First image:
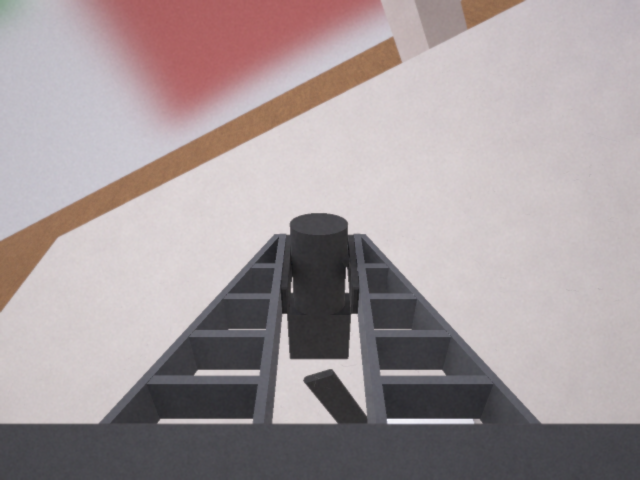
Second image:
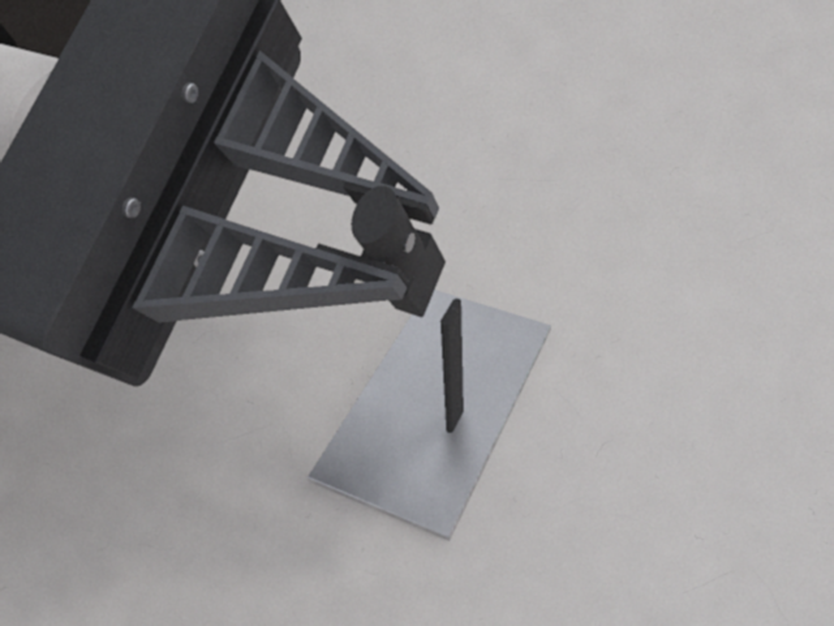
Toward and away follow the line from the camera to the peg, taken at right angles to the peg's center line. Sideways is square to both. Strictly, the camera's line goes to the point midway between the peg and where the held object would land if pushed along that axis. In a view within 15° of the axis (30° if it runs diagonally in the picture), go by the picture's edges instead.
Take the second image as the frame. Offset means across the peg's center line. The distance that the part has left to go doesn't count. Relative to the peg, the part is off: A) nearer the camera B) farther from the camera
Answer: A
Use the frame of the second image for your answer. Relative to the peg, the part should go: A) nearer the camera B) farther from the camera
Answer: B
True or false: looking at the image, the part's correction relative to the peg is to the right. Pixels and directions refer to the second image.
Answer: True
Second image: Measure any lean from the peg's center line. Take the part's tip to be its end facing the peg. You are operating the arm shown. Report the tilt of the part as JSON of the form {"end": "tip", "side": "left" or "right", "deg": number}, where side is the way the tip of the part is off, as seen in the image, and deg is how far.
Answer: {"end": "tip", "side": "right", "deg": 11}
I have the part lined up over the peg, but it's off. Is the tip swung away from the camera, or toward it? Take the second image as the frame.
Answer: Away from the camera.
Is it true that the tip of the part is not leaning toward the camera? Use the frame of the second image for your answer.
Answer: Yes
